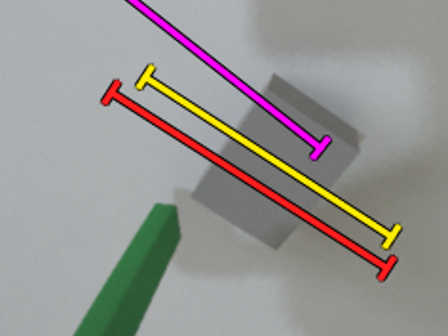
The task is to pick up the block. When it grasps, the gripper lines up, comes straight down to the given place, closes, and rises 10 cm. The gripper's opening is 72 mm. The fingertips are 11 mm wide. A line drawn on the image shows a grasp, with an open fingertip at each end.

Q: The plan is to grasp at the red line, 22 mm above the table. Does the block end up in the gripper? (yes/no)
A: no
